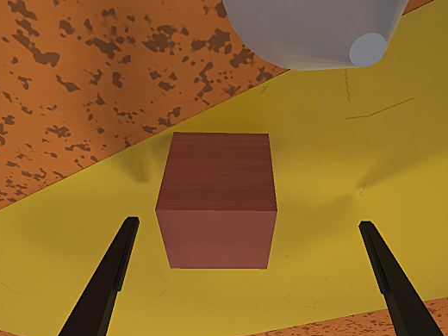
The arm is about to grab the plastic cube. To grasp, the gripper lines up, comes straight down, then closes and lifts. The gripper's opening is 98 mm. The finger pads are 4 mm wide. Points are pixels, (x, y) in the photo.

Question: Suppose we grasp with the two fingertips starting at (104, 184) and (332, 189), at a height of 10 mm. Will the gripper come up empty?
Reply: No
